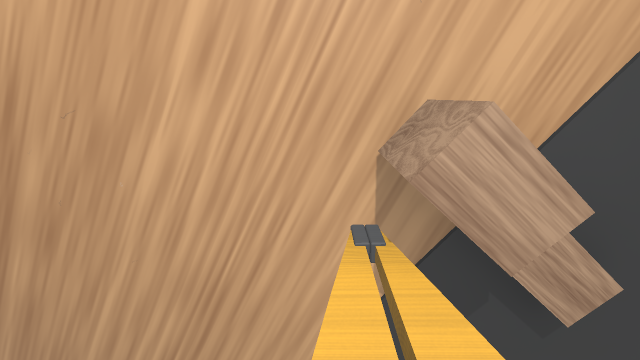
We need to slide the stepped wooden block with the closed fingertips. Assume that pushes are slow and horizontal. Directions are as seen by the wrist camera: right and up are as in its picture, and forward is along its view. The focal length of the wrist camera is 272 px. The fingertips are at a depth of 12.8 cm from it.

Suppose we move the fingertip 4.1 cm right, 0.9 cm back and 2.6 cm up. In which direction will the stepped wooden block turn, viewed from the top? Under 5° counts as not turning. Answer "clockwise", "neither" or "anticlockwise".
clockwise

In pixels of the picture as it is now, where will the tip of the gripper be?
(460, 176)

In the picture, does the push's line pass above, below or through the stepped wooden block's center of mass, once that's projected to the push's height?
Above it

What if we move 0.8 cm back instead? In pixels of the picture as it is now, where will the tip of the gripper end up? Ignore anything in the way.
(366, 236)

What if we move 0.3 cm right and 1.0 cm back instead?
(376, 238)

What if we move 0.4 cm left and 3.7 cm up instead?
(356, 154)

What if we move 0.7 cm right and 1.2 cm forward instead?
(374, 228)

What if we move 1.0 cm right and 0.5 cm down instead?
(384, 243)
